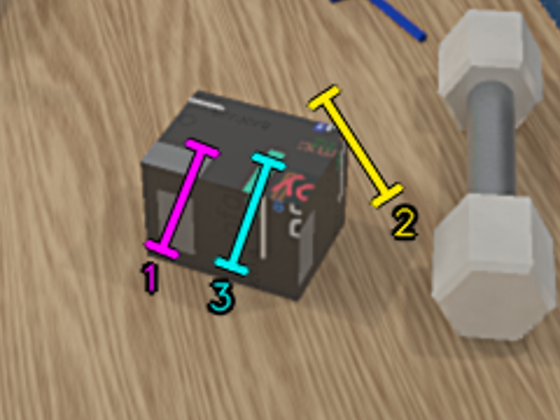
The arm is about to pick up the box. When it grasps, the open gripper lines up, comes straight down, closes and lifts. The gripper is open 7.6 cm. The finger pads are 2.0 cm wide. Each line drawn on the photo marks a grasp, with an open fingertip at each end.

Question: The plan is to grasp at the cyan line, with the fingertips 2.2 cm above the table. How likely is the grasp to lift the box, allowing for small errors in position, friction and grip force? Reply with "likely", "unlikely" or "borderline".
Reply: likely
